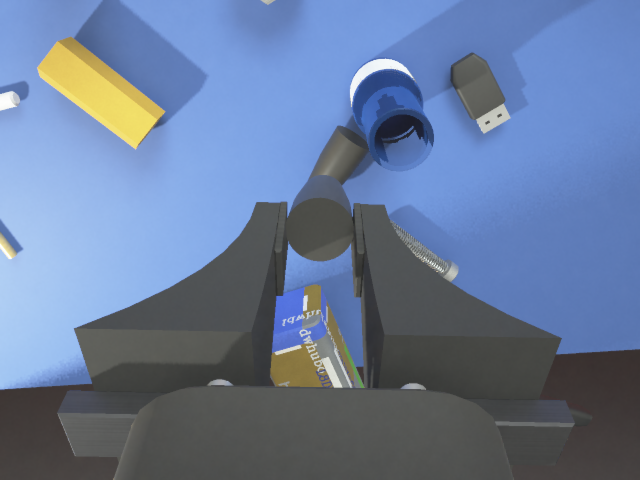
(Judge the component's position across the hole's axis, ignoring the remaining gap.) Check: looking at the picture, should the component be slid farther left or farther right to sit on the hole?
Farther right

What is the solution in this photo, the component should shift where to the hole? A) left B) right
B

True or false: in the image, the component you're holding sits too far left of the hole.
True

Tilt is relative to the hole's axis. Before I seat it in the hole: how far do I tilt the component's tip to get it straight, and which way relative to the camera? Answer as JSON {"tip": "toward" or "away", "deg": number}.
{"tip": "toward", "deg": 5}

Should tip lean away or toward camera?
toward

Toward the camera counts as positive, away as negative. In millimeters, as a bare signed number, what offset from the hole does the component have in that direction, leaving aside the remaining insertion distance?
-8.4

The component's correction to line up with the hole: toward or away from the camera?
Toward
